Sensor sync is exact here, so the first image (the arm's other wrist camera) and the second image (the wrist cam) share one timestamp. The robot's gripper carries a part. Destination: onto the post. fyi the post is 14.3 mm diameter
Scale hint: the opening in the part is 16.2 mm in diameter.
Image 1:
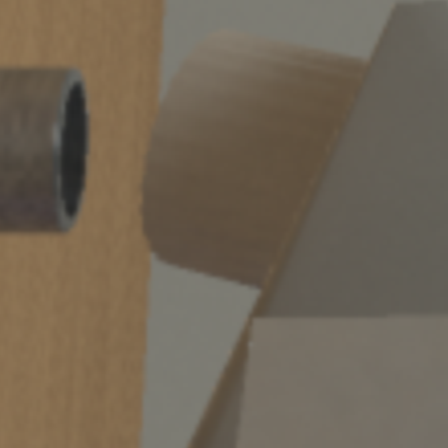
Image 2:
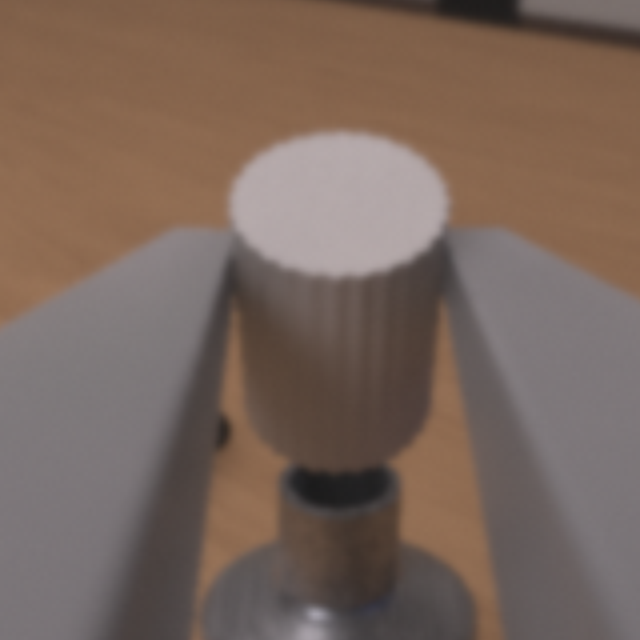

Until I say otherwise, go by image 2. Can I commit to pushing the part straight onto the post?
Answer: No. Swing the part's tail end 22° away from the camera, pivoting on its leading end. Then slide it straight on.
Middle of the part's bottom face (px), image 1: (200, 145)
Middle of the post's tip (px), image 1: (74, 149)
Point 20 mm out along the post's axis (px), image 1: (301, 147)
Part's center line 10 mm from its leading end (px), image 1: (303, 170)
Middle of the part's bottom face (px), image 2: (337, 398)
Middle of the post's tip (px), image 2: (339, 480)
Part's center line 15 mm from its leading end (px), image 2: (338, 306)
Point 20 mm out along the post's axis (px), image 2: (341, 327)
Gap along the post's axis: 1.11 cm
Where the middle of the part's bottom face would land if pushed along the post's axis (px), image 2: (337, 480)
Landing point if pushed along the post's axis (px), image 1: (73, 145)
